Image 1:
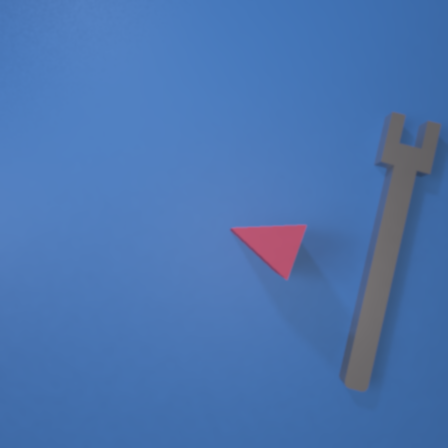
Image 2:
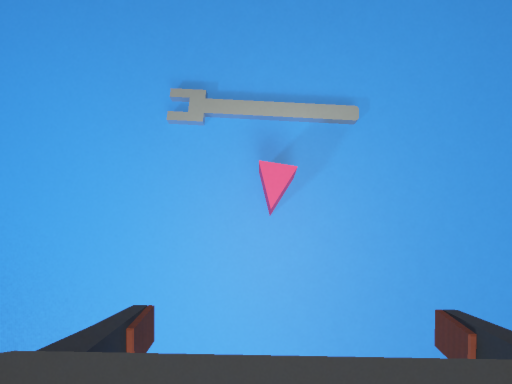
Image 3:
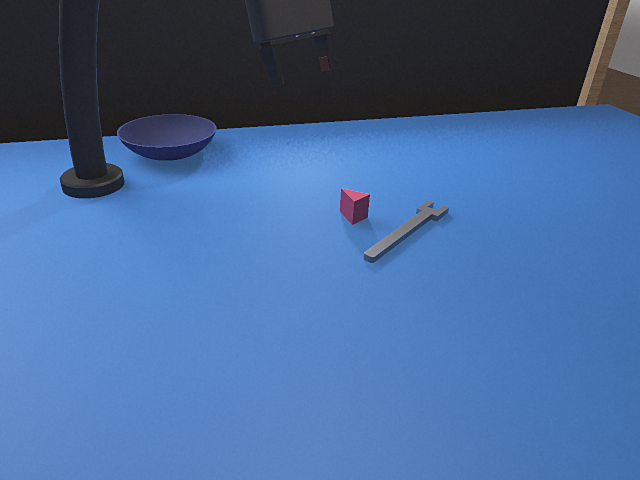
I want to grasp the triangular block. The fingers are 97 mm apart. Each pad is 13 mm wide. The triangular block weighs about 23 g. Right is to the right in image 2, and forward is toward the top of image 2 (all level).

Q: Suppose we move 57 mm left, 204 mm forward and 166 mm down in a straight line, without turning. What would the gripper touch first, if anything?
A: Nothing
